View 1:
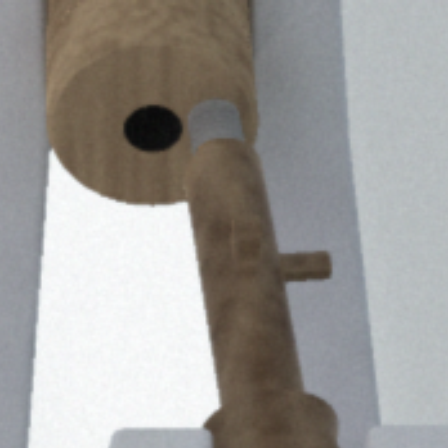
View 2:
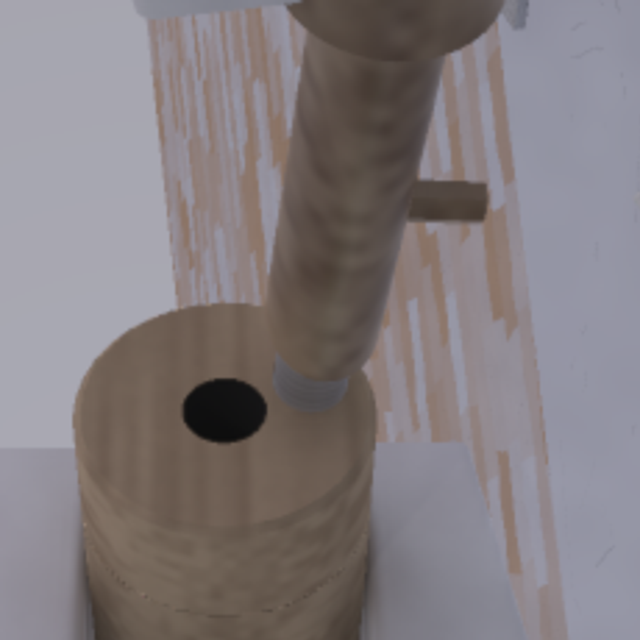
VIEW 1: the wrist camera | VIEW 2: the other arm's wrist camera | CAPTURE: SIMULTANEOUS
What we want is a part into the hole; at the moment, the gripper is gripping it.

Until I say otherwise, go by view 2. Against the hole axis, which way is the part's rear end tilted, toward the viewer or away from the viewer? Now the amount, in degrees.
7° toward

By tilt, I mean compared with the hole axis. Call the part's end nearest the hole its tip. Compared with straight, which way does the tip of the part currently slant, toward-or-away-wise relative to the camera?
Away from the camera

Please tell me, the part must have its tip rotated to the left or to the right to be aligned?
To the right.

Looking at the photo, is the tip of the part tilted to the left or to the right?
To the left.

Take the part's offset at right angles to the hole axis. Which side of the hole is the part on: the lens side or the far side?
the far side

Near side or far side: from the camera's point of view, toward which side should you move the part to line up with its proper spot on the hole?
Near side

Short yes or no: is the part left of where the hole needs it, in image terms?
No
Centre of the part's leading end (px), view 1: (213, 117)
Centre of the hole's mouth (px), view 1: (153, 129)
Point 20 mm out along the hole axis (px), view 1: (162, 327)
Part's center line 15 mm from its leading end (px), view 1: (241, 281)
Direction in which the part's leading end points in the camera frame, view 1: [-0.14, -0.86, 0.50]
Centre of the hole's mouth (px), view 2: (224, 410)
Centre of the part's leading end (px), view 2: (309, 382)
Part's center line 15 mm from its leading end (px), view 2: (348, 185)
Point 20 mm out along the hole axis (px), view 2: (220, 94)
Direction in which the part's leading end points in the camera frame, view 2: [-0.06, 0.45, 0.89]
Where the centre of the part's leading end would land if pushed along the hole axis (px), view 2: (309, 388)
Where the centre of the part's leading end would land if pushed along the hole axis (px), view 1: (212, 113)
